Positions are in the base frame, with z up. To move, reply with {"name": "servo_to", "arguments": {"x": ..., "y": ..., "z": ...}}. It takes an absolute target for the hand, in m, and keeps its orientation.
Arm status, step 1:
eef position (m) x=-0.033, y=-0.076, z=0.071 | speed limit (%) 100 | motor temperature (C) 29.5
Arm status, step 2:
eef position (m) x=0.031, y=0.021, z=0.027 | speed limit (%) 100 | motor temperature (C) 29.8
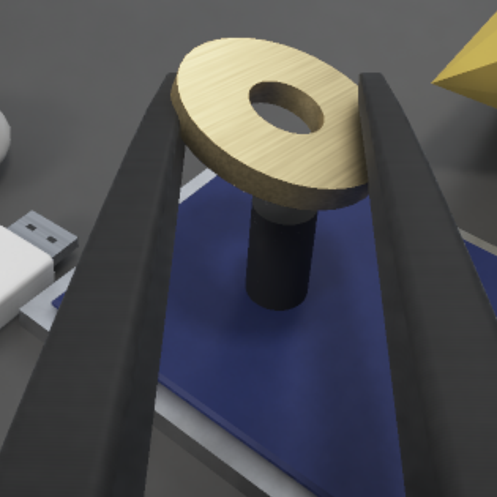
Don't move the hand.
{"name": "servo_to", "arguments": {"x": 0.031, "y": 0.021, "z": 0.027}}
